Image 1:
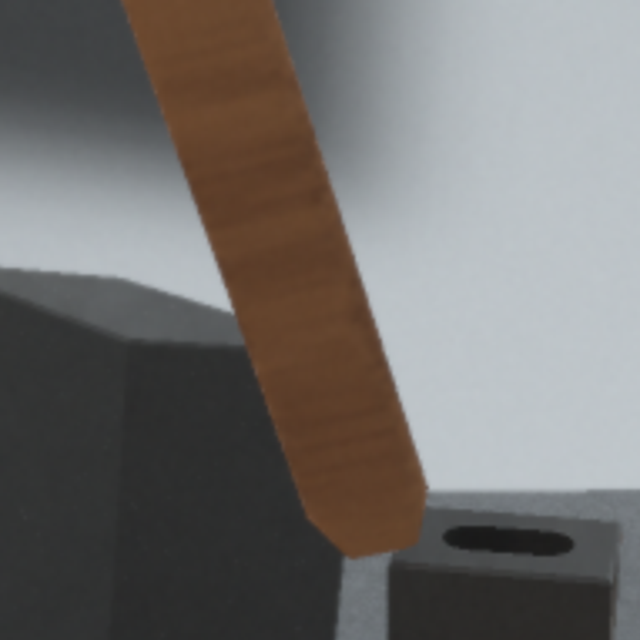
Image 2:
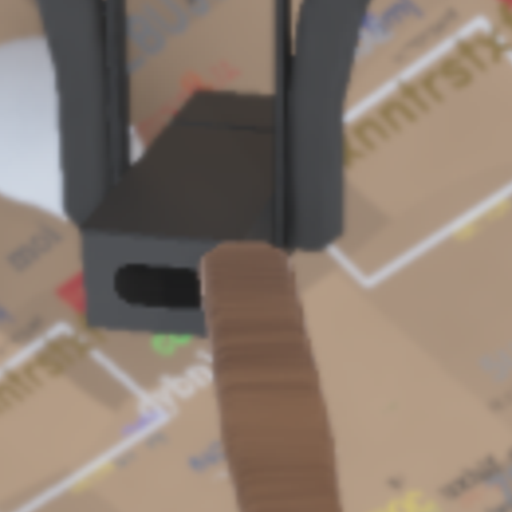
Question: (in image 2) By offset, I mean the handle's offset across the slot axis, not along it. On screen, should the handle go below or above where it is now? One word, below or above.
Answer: below
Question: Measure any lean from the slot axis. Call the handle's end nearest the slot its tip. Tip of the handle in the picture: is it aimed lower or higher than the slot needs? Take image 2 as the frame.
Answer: higher
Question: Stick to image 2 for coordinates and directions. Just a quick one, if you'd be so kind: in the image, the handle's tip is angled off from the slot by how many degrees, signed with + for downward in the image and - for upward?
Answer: -2°
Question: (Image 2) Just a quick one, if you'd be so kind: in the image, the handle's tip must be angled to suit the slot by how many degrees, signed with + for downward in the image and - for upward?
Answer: +2°
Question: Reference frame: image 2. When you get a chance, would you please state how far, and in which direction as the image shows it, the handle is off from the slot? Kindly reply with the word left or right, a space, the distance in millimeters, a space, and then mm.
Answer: right 10 mm
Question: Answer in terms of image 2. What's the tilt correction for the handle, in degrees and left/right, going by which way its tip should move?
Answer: 17° right
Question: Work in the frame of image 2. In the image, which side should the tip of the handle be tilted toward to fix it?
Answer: Right
